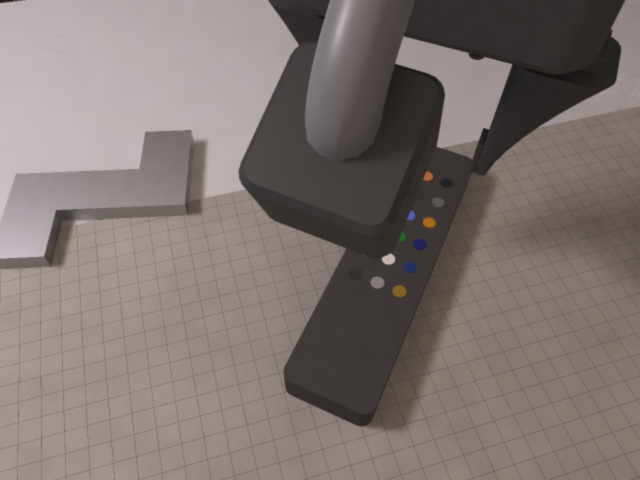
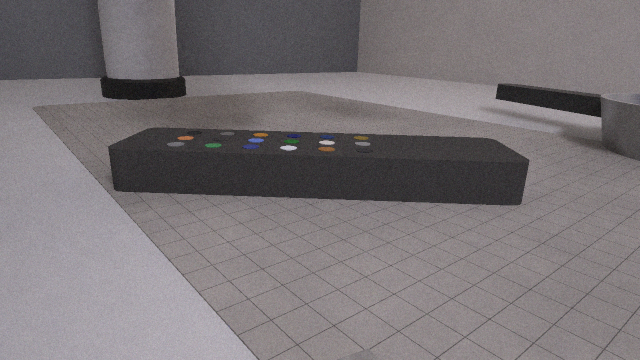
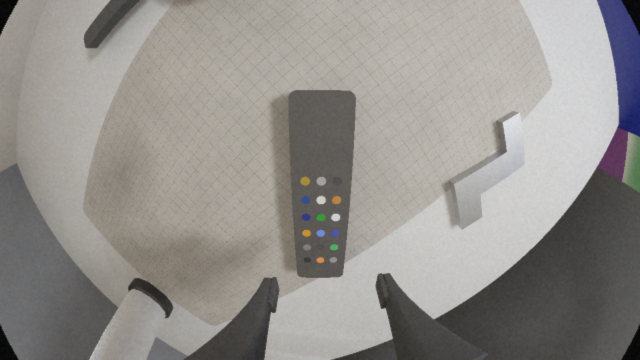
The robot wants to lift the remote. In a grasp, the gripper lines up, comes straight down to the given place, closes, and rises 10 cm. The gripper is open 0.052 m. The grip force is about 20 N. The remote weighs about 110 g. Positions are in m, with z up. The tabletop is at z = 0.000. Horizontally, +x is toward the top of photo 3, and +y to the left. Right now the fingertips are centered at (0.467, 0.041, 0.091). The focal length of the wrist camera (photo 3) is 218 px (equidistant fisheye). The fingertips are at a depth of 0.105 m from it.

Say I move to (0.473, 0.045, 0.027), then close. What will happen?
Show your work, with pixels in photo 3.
Open fingertips: (284, 210) and (353, 208)
Their height above the table: 0.027 m
Way in: clear.
Between the pads: nothing. They close 0.008 m short of it.
Answer: The fingers miss it, and close on air.
